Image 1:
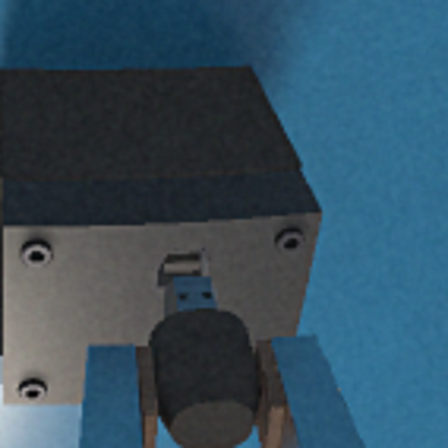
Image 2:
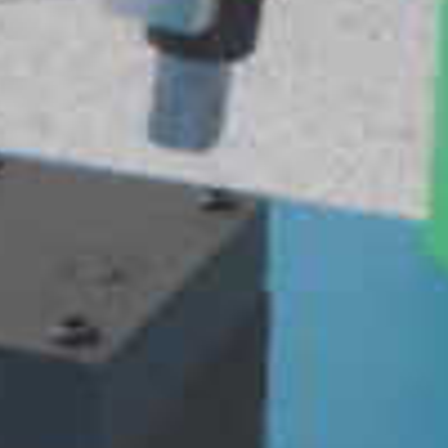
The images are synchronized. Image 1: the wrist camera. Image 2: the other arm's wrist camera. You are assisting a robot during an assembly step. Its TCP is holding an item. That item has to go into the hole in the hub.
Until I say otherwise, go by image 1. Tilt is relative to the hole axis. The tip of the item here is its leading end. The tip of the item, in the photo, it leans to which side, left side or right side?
right
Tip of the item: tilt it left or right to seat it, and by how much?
Left by 3.5°
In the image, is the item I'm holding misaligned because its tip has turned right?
Yes
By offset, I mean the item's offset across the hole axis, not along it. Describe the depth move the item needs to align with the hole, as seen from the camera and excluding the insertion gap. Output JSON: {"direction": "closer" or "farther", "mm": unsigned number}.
{"direction": "farther", "mm": 10.5}
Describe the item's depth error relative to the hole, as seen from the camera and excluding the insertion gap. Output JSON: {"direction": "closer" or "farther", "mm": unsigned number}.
{"direction": "closer", "mm": 10.5}
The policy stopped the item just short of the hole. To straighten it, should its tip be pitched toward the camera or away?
Its tip should be pitched toward the camera.
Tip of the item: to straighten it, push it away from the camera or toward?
Toward
